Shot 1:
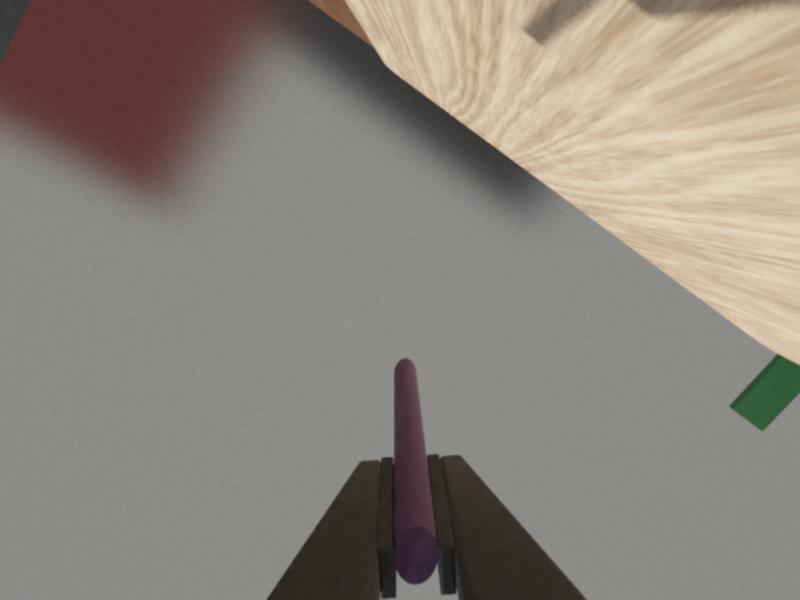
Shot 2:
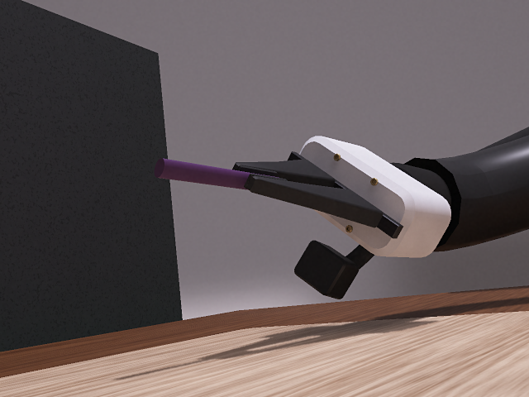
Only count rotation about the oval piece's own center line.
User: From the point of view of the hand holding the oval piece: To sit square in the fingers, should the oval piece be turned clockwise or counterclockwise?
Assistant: Counterclockwise

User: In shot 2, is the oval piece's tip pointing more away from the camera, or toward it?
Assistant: Toward

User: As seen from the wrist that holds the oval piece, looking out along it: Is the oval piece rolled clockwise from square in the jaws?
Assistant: Yes

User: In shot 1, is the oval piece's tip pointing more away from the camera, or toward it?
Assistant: Away
